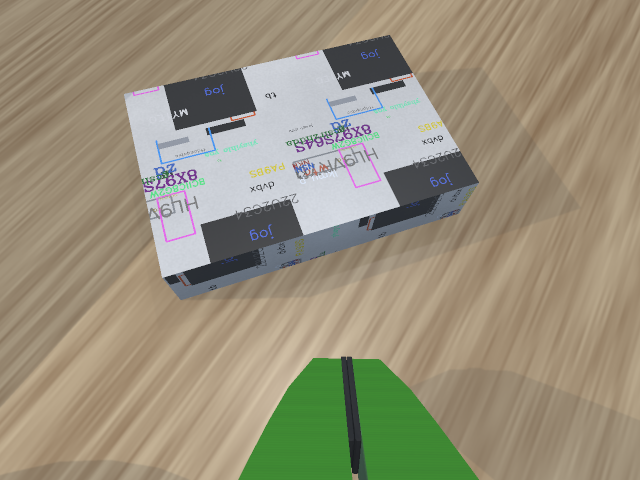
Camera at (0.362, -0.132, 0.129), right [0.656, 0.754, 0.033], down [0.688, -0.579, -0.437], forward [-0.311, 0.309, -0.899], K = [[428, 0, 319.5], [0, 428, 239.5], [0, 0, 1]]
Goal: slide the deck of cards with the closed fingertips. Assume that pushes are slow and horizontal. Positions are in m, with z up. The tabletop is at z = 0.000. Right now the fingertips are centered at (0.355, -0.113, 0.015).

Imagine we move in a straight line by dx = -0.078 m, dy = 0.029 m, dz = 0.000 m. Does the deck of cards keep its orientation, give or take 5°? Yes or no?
No

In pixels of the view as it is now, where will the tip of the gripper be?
(252, 131)

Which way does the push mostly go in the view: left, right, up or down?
up

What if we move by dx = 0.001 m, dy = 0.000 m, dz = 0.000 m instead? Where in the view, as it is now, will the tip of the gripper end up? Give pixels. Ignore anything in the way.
(347, 373)
